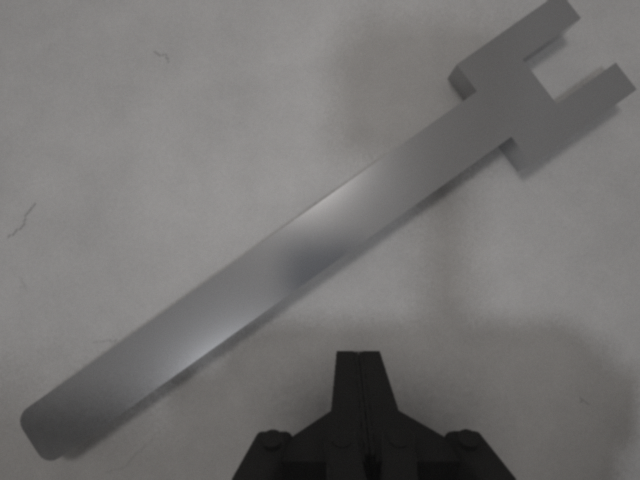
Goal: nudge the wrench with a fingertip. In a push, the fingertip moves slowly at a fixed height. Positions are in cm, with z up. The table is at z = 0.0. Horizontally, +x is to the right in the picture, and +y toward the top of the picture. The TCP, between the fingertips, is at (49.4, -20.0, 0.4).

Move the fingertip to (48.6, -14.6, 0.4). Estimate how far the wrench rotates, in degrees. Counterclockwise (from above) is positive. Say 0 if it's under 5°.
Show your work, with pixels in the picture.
The push goes from (357, 364) to (330, 179).
In the picture, it goes mostly up.
The center of mass is at (347, 219).
The push's line passes left of the center of mass.
Pushing up, left of the center of mass, turns it clockwise.
Answer: -13
